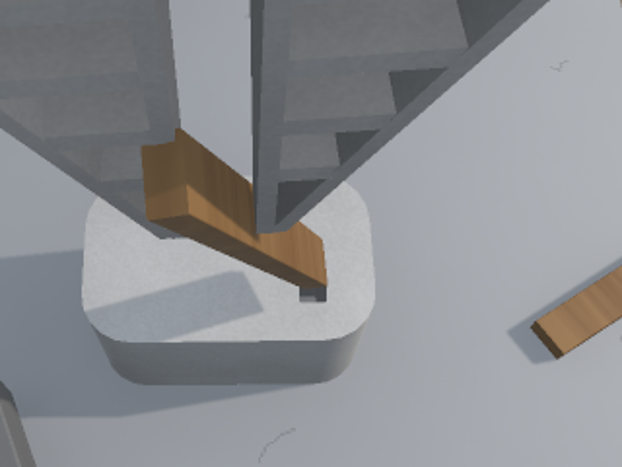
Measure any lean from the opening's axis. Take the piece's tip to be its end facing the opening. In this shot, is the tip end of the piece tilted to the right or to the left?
It's tilted to the right.
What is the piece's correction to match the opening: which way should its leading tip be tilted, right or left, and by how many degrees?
Left, 11.7 degrees
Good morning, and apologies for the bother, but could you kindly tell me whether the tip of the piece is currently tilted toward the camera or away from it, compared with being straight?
Away
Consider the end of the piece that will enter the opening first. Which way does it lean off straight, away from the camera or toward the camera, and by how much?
Away from the camera, 18.6°
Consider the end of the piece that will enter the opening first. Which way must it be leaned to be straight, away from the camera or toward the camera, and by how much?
Toward the camera, 18.6°
